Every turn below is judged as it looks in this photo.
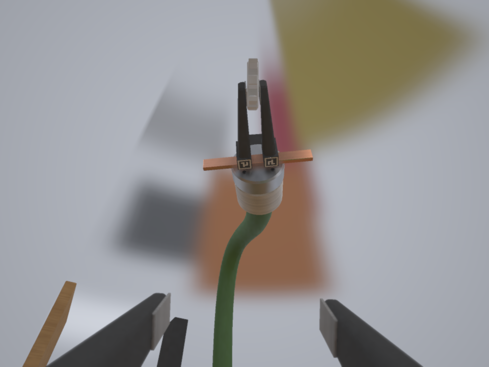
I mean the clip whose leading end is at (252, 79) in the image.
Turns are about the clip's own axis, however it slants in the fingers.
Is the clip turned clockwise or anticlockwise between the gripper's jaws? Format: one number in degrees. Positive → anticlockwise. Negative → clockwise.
-6
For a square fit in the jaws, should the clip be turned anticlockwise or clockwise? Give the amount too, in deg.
Anticlockwise, 6°
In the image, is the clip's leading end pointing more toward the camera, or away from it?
Toward
